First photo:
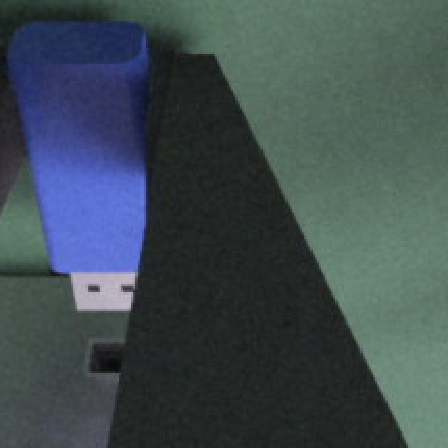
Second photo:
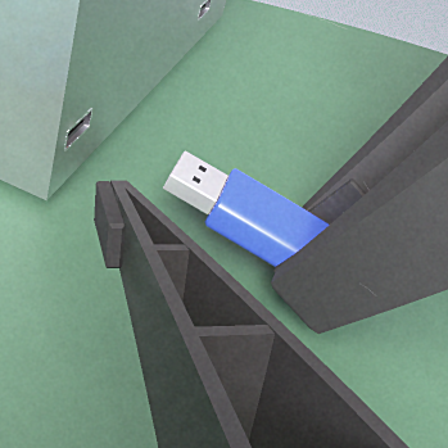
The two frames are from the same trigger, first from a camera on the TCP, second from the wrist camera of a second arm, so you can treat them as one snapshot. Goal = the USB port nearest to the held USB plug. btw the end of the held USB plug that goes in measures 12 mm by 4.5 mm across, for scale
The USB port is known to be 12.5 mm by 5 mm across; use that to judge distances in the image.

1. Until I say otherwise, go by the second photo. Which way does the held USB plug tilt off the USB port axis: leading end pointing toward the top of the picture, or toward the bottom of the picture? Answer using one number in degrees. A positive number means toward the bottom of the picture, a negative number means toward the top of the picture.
-6
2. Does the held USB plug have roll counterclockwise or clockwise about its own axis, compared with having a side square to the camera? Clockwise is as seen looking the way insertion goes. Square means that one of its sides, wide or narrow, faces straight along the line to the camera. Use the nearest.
counterclockwise
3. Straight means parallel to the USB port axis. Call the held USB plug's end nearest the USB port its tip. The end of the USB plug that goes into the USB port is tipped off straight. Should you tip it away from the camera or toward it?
away
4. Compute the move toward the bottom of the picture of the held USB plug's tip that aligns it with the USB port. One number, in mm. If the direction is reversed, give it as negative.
0
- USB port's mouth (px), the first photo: (124, 357)
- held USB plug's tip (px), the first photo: (116, 297)
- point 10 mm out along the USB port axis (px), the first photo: (121, 334)
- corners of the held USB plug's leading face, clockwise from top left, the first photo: (81, 284), (154, 284), (151, 311), (76, 310)
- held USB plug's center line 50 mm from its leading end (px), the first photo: (79, 63)
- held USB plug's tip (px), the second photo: (173, 169)
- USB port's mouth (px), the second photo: (78, 129)
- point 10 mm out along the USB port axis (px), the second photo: (116, 144)
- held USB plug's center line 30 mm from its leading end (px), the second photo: (286, 234)
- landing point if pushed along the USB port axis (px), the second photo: (78, 128)
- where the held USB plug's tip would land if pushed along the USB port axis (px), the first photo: (124, 358)
